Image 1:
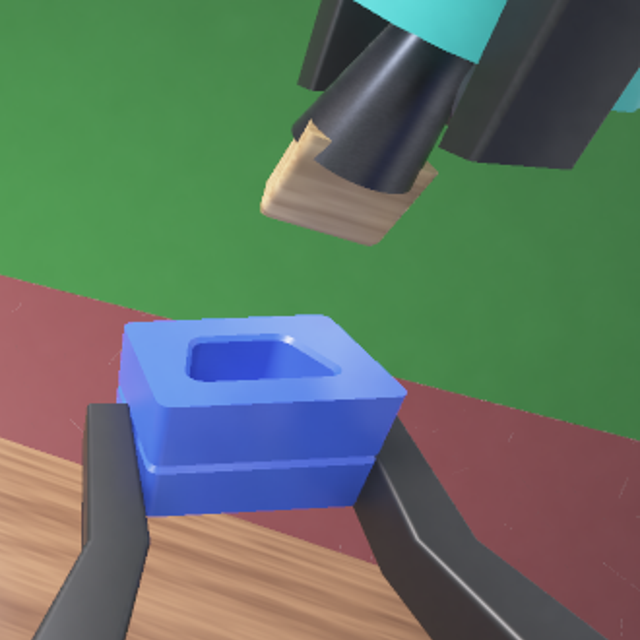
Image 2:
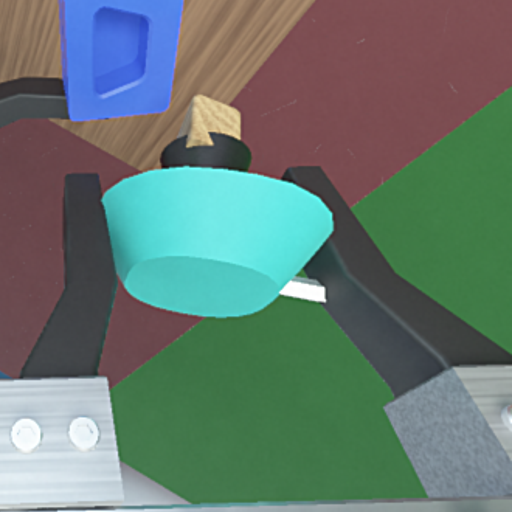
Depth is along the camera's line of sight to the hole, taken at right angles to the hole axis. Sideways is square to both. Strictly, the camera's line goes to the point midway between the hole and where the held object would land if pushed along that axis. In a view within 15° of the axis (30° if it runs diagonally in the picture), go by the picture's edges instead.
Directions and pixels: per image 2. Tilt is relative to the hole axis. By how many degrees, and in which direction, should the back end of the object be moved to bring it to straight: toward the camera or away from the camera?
6°, toward the camera
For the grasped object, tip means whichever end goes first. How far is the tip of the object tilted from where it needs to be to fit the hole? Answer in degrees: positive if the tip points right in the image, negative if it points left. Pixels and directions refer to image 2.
+21°
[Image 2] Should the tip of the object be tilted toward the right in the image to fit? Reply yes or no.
no
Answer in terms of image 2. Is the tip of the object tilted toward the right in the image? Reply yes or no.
yes
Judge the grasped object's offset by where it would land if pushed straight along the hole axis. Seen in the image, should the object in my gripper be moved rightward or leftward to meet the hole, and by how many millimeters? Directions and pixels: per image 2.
Leftward, 11 mm
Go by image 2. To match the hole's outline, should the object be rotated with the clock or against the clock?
against
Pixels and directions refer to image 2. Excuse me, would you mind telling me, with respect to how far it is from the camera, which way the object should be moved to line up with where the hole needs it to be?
Nearer the camera
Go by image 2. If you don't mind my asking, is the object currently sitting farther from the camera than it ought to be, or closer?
farther
